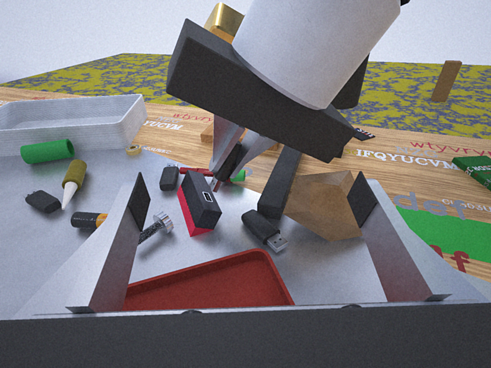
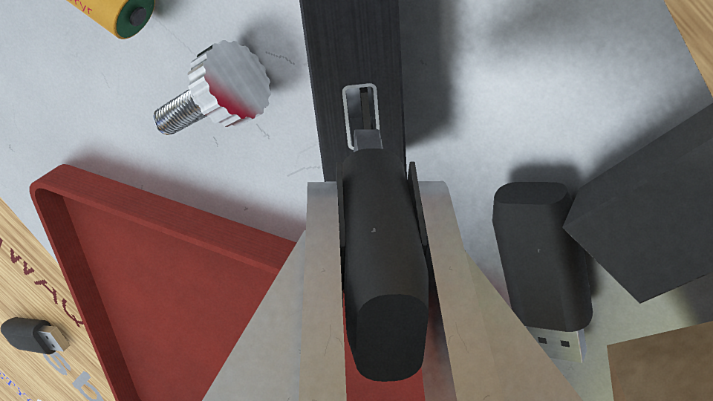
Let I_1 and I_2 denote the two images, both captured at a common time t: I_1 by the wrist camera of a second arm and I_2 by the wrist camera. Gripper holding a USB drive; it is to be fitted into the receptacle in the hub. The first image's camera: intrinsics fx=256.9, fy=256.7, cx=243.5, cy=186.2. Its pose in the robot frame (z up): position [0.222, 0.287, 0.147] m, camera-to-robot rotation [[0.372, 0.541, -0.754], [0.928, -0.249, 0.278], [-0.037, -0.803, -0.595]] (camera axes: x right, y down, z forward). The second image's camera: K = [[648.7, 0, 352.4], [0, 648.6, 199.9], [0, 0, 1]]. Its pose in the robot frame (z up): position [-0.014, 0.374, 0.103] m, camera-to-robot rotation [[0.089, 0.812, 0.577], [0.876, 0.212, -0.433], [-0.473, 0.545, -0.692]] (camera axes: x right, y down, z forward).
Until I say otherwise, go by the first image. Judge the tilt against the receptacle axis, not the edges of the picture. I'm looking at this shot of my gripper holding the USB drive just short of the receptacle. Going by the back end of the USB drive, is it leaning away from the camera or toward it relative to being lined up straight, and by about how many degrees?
Away from the camera, 2°
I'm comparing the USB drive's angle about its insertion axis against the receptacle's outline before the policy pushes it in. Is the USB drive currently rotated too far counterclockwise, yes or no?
No.
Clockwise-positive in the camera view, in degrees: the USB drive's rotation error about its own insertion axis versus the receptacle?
7°
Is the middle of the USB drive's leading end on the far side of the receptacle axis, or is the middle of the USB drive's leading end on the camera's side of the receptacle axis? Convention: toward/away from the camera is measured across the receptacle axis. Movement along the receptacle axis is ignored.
camera's side
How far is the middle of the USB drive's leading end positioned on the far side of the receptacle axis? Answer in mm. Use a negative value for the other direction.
-2
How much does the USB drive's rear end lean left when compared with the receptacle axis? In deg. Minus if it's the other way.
1
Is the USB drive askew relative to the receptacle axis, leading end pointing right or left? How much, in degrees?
1° right
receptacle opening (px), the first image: (207, 196)
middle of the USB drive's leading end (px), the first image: (213, 188)
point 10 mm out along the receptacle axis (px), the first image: (212, 187)
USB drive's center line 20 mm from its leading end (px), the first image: (222, 168)
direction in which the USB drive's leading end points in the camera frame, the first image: [-0.44, 0.84, 0.33]
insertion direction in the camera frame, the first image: [-0.45, 0.82, 0.37]
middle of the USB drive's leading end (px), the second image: (365, 158)
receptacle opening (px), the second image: (361, 117)
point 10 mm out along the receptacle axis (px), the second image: (365, 143)
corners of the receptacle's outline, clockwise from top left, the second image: (345, 88), (373, 86), (377, 144), (351, 147)
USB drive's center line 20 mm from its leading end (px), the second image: (374, 221)
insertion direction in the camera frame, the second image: [-0.05, -0.58, 0.82]
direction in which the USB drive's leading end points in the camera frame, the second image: [-0.05, -0.54, 0.84]
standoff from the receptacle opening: 11 mm
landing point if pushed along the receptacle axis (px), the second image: (362, 130)
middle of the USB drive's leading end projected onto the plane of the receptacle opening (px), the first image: (208, 198)
